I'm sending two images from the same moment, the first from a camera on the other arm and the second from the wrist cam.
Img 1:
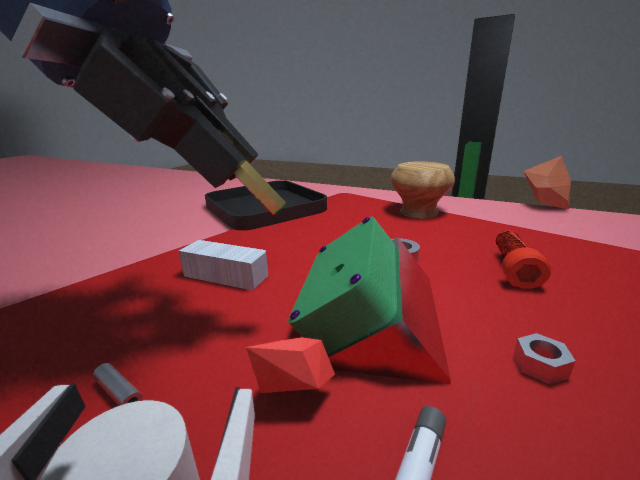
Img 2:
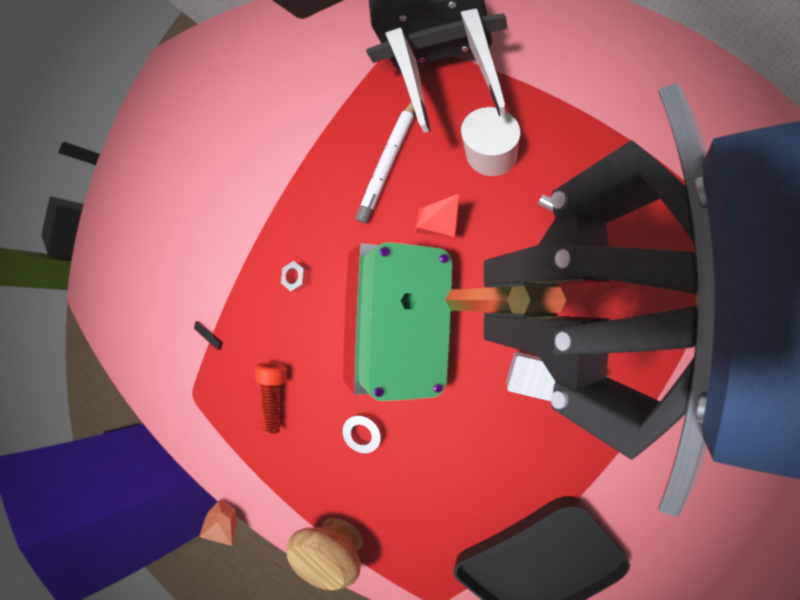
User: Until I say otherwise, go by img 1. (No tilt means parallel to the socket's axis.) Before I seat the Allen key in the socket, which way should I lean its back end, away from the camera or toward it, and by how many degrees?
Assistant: Toward the camera, by 2 degrees.
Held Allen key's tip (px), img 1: [279, 209]
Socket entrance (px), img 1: [337, 269]
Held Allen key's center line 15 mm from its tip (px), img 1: [258, 186]
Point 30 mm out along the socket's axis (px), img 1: [300, 225]
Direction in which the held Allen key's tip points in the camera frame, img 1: [0.68, 0.72, 0.16]
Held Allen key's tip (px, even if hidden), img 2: [454, 300]
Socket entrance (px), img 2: [409, 301]
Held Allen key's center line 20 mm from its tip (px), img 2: [485, 300]
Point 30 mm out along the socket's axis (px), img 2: [434, 301]
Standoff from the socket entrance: 42.2 mm
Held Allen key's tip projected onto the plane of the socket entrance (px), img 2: [413, 300]
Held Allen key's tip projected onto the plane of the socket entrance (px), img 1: [332, 272]
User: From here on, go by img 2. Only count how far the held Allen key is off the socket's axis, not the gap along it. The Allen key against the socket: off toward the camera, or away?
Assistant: away
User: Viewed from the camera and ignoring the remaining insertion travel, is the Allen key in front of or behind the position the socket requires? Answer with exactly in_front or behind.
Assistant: behind
